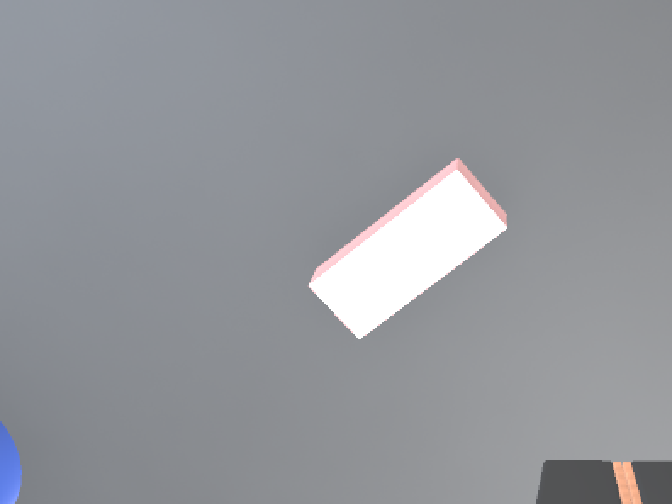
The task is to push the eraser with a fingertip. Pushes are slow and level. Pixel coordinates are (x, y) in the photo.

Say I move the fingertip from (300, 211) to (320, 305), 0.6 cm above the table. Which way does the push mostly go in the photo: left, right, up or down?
down

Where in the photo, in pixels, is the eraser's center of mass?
(408, 249)

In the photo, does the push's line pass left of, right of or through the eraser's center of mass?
Left of it

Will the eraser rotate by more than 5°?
Yes.
